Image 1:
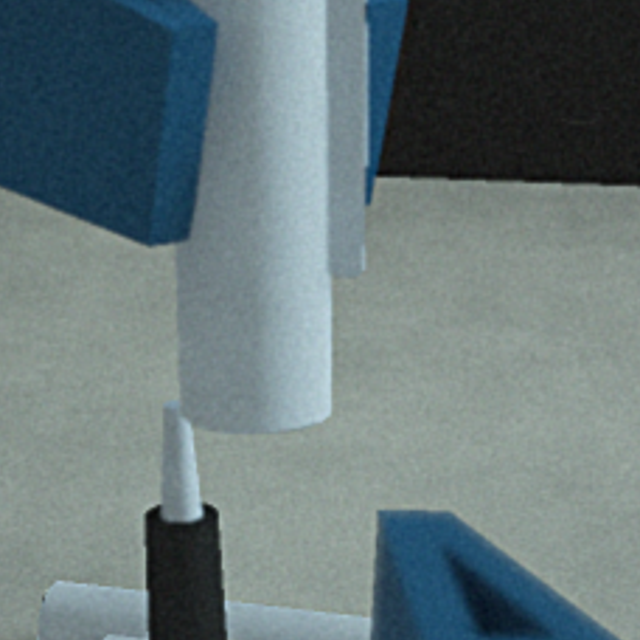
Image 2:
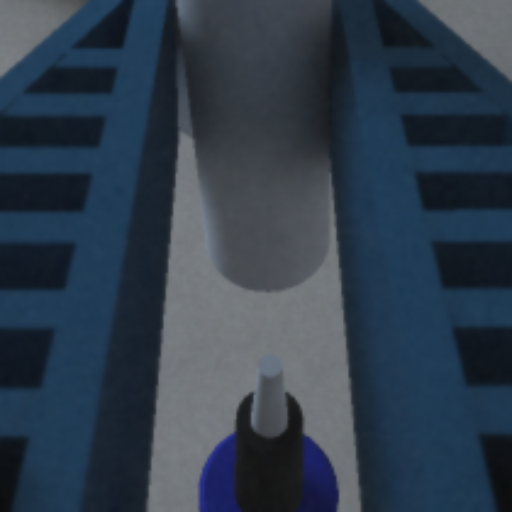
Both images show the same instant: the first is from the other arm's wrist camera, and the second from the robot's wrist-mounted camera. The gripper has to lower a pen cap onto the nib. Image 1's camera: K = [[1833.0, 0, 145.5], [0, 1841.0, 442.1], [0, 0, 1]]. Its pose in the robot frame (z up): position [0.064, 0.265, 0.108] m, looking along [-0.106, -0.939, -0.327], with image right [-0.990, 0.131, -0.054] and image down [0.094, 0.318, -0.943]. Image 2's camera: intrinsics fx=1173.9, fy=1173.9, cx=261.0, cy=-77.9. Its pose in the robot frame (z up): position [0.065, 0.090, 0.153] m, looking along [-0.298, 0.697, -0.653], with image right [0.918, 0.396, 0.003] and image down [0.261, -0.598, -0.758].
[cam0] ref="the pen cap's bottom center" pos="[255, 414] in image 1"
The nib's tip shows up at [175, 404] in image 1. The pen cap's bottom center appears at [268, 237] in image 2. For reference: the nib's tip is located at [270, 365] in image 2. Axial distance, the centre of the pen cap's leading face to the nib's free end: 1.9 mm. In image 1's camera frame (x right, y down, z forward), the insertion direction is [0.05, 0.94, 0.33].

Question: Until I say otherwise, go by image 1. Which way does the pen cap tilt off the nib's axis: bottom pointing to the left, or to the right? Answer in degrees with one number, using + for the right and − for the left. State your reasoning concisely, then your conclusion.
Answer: Bottom at [255, 414]
20 mm back along its center line: [251, 126]
If it were straight, that would be at [245, 128]
The difference has a component of 6.6 px to the right
At about 14.95 px/mm, that's 6.6 / 14.95 = 0.4 mm
Its top leans asin(0.4 / 20) = 1° that way, so its bottom points to the left
Answer: -1
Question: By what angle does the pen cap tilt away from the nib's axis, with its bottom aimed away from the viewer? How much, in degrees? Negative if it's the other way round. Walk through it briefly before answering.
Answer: If it were straight, the pen cap would be seen about 72° from end-on
It's seen about 74° from end-on
Its top leans 74 - 72 = 2° away from the viewer, so its bottom points toward the viewer
Answer: -2
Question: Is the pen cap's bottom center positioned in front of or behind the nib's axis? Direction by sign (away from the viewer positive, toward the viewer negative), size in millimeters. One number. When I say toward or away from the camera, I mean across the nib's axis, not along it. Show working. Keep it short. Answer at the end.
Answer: Image 1: bottom at [255, 414], nib at [175, 404]
Image 2: bottom at [268, 237], nib at [270, 365]
Let g be the gap along the axis, d the offset away from image 1's camera, and s the offset to the right in image 1
s ≈ 5.8 mm
In image 1 it looks -1.0 mm out along the axis: 0.95 g + 0.31 d - 0.01 s = -1.0
In image 2 it looks 10.2 mm out along the axis: 0.48 g - 0.75 d + 0.45 s = 10.2
Solving: g = 1.9 mm, d = -8.9 mm
Answer: -8.9
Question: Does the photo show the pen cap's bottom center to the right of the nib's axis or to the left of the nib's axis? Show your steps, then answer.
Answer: Bottom at [255, 414], nib at [175, 404]
Gap along the axis ≈ 1.9 mm
Pushed straight on, it lands at [256, 439]
Its miss has a component of 79.2 px to the right
Scale that way ≈ 13.69 px/mm
Offset = 79.2 / 13.69 = 5.8 mm
Answer: right
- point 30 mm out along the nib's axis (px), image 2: [274, 122]
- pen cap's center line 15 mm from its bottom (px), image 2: [261, 128]
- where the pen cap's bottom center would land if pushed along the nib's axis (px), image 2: [267, 250]
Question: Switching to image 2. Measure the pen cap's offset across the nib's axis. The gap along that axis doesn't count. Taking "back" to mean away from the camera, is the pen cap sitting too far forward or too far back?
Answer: too far back
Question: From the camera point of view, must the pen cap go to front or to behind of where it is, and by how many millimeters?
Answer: To front, 10.6 mm
